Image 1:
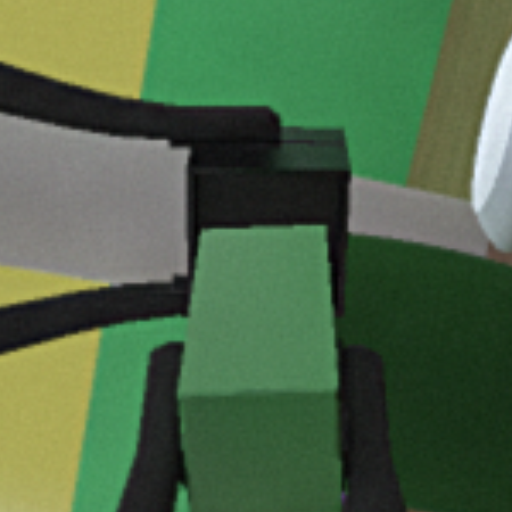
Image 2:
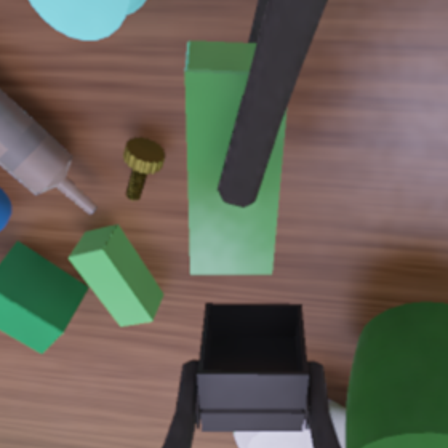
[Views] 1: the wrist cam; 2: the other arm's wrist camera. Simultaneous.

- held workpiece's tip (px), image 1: [266, 281]
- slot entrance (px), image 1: [267, 243]
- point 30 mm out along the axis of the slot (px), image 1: [265, 327]
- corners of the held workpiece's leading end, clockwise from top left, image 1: [201, 228], [325, 223], [328, 331], [210, 336]
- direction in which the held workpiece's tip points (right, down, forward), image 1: [0.00, -0.43, 0.90]
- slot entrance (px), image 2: [253, 336]
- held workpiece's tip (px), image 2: [230, 252]
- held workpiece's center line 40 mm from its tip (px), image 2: [235, 68]
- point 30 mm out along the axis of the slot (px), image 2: [254, 237]
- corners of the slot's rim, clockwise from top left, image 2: [209, 305], [297, 306], [303, 371], [202, 370]
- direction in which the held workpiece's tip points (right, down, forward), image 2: [-0.06, 0.76, 0.64]
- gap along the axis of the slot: 26.1 mm
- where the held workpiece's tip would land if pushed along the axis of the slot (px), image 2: [232, 336]
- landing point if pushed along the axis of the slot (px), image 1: [267, 213]

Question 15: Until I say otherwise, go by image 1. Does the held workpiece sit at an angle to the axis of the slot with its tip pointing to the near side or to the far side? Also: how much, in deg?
near side, 2.5 deg

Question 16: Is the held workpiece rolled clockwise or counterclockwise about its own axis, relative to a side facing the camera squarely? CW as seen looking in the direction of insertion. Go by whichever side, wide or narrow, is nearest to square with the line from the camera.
counterclockwise

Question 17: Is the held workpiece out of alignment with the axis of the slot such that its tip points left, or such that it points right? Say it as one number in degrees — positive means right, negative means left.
0.2

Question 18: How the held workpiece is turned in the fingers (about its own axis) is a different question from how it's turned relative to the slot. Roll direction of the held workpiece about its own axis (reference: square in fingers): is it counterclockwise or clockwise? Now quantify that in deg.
counterclockwise, 4.0 deg

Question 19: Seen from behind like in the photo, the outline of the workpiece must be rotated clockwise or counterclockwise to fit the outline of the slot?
clockwise

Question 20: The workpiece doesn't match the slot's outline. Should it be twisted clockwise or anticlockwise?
clockwise

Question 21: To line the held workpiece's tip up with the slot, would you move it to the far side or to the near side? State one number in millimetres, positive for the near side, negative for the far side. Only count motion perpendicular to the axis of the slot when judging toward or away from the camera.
-5.4
